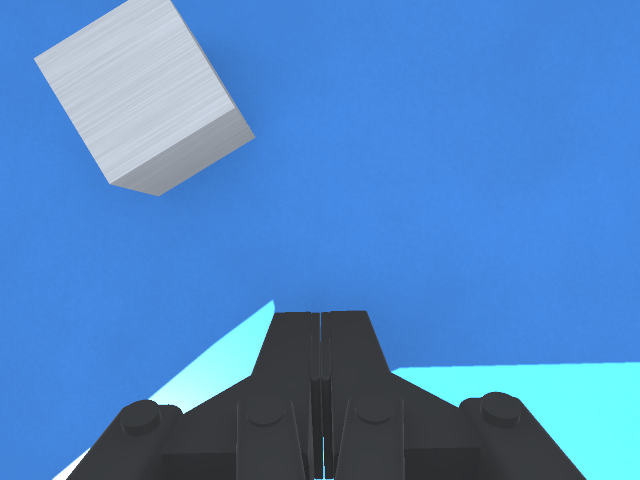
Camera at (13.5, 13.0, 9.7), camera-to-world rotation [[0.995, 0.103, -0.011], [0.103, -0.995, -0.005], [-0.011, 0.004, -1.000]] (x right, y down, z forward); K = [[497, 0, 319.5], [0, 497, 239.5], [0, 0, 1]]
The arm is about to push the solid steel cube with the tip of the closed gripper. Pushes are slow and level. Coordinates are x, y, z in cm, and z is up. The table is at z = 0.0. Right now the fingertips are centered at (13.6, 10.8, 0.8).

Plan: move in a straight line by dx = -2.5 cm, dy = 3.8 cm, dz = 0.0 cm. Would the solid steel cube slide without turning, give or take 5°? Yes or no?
No

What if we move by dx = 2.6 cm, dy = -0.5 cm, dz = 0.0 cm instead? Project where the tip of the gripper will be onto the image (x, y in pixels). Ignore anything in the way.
(461, 403)
